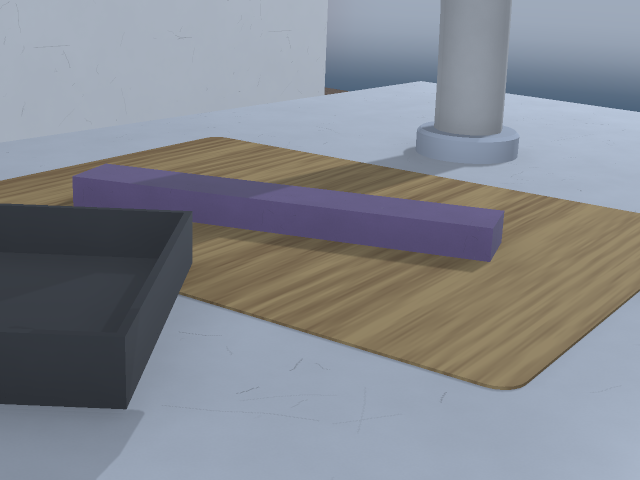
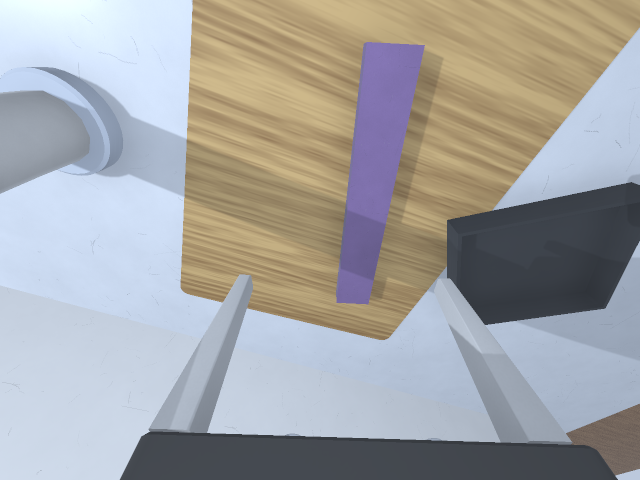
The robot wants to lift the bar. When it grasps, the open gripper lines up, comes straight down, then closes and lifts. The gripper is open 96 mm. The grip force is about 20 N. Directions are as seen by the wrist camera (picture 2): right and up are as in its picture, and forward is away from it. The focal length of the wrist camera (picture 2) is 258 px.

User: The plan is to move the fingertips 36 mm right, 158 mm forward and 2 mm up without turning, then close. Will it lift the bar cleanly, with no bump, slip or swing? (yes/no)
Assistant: no
